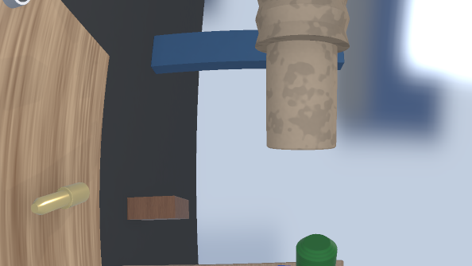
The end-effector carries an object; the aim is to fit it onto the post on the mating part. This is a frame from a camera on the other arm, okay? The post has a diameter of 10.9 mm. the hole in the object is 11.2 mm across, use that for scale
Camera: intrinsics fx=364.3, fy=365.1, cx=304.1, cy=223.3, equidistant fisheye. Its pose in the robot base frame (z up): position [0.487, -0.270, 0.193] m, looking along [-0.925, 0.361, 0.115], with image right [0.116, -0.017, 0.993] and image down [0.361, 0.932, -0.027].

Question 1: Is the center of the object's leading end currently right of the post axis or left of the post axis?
Left
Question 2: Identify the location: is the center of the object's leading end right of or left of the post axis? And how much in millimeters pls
Left, 4.6 mm
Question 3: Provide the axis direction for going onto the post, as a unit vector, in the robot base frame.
[-0.25, 0.97, 0.02]
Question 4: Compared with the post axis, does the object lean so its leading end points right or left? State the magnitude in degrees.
Right, 1.8°
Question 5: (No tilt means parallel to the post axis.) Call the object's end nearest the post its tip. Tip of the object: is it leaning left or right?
Right.
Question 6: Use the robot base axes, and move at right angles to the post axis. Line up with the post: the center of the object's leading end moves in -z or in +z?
+z
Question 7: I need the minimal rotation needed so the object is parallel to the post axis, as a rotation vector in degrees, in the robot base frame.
[1, 0, 19]
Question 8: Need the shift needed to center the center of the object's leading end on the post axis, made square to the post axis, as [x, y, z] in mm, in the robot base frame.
[-0.4, -0.2, 4.7]
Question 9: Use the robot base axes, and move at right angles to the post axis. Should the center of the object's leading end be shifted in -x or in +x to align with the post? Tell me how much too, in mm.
-x, 0.4 mm
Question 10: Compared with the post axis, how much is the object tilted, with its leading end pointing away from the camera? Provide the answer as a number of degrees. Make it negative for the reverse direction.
-19.0
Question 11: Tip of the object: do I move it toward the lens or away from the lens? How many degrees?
Away from the lens, 19.0°
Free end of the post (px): x=317, y=242
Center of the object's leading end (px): x=301, y=146
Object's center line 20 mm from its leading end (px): x=301, y=54
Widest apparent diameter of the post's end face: 26 px
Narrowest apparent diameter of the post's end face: 17 px
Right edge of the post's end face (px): x=330, y=242
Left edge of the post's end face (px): x=303, y=241
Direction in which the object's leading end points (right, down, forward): [-0.01, 0.96, 0.29]
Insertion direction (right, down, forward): [-0.03, 0.81, 0.59]
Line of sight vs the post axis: 51.3°
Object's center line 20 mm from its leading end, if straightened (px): x=303, y=54
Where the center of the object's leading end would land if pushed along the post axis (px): x=299, y=243
